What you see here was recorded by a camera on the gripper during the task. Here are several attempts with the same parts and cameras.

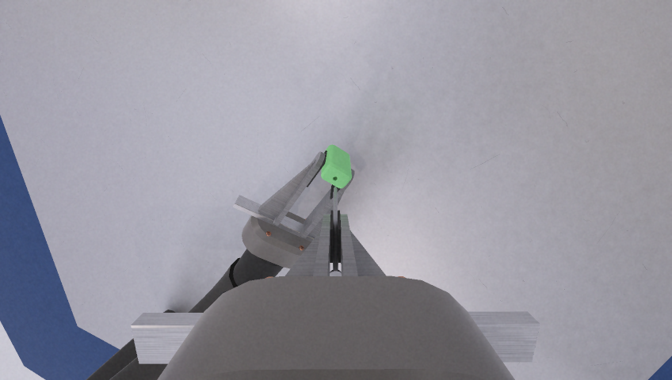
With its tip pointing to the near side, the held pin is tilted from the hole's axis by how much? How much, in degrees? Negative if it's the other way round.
0
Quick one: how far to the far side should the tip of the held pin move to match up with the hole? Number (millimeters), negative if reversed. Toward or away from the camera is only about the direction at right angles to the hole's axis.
0.0

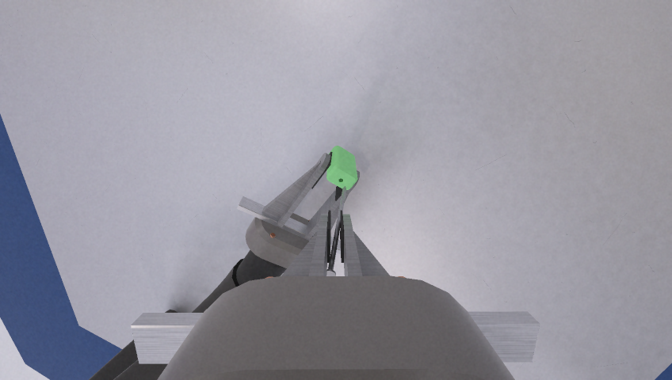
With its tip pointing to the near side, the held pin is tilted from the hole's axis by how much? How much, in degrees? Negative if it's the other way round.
0
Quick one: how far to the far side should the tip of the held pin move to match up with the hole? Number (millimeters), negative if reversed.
0.0
